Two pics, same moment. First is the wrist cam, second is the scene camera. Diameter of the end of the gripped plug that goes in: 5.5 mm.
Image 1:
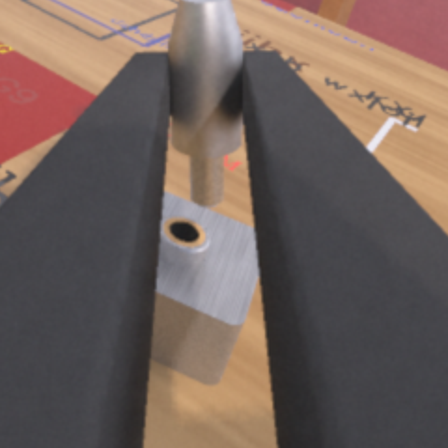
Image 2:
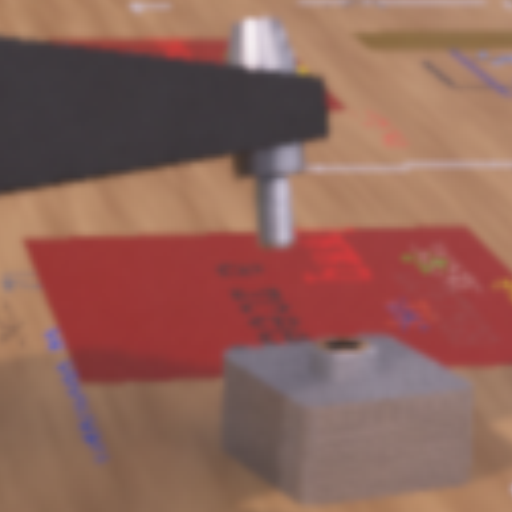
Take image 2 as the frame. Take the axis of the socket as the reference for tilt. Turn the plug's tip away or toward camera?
away
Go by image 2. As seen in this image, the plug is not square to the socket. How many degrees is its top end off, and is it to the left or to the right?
7 degrees, to the left
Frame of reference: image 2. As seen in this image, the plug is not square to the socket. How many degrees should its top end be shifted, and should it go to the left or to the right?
7 degrees, to the right
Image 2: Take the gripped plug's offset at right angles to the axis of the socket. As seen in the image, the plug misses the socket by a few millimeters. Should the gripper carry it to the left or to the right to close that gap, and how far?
To the right, 10.5 mm
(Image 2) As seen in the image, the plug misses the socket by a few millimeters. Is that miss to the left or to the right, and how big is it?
To the left, 10.5 mm
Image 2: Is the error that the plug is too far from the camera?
No
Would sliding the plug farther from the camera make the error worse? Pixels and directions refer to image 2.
No
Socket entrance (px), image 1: (184, 231)
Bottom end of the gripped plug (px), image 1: (207, 201)
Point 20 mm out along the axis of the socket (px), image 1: (213, 145)
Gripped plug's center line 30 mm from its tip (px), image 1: (205, 26)
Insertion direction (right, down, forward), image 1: [-0.24, 0.88, 0.42]
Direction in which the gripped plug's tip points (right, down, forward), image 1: [0.03, 0.94, 0.34]
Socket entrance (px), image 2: (342, 345)
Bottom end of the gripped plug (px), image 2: (276, 247)
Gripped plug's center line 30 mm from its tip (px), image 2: (259, 52)
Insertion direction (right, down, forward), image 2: [-0.04, 0.99, 0.12]
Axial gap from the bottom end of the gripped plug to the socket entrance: 17.3 mm
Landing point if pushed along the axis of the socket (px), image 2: (273, 358)
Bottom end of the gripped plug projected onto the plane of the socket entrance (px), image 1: (180, 280)
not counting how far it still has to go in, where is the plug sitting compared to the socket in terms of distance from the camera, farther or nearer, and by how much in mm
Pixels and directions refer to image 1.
nearer, 13.1 mm
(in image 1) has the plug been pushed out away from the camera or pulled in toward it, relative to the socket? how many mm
pulled in toward the camera, 13.1 mm
